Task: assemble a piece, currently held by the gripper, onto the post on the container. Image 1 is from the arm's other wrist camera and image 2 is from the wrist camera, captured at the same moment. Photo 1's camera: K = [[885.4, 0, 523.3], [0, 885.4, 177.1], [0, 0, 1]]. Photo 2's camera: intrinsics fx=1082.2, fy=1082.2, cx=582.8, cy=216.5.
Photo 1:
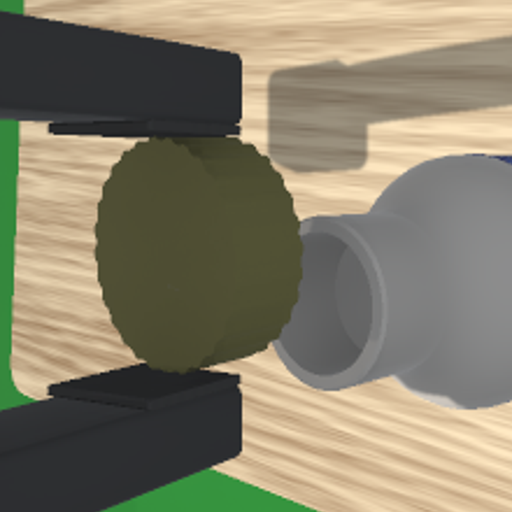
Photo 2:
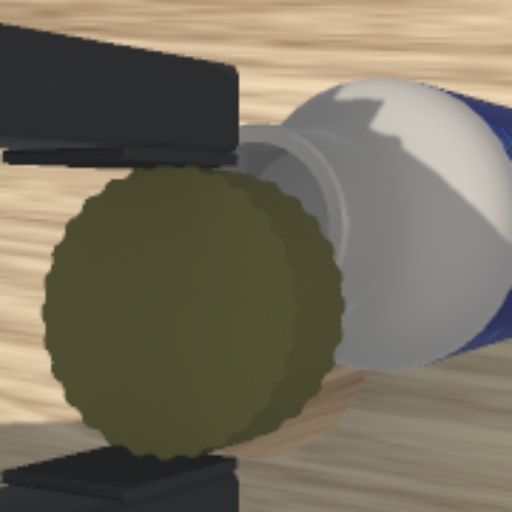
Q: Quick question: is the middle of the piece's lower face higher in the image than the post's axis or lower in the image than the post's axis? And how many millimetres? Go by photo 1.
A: Higher, 11.2 mm

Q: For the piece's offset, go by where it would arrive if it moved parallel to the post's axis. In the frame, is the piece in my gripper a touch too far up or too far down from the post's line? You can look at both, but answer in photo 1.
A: up

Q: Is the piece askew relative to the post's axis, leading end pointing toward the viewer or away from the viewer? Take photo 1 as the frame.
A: Toward

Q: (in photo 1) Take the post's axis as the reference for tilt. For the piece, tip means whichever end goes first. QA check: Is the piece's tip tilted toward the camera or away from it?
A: The tip is tilted 2° toward the camera.

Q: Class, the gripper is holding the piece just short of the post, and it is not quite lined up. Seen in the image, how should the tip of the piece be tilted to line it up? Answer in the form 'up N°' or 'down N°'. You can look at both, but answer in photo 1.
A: down 2°

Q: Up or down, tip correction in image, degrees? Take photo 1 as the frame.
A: Down 2°

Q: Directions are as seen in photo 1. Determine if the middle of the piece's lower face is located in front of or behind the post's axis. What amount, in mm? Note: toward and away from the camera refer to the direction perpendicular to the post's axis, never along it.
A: Behind, 3.6 mm

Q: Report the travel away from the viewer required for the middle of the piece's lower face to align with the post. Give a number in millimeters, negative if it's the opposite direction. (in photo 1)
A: -3.6

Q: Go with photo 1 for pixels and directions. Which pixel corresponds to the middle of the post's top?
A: (319, 303)

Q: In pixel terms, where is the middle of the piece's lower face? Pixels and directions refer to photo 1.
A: (227, 246)

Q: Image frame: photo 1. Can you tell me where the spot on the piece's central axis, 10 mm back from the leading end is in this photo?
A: (172, 254)

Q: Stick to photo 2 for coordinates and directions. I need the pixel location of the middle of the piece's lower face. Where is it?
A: (222, 307)

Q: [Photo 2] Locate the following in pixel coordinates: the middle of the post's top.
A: (253, 226)

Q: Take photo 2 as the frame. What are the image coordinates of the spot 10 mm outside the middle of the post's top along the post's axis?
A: (211, 226)

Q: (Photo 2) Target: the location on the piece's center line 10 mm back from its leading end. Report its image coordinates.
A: (175, 309)

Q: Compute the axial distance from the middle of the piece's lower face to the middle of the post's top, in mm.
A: 15.0 mm

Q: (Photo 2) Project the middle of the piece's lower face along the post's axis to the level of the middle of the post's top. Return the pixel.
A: (284, 298)

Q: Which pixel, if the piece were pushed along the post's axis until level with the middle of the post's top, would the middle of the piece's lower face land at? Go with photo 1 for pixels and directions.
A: (298, 241)

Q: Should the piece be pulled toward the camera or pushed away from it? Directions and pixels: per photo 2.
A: pushed

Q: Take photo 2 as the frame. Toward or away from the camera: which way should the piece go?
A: Away from the camera

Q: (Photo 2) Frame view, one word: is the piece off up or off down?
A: down

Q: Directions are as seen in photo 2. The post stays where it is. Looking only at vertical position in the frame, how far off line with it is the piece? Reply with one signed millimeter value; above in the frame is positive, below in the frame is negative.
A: -10.9 mm

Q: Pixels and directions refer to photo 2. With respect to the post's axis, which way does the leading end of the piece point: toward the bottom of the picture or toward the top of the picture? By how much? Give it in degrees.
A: Down, 3°

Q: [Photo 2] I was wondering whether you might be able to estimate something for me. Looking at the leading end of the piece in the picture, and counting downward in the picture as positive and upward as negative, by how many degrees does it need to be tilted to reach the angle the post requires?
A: -3°
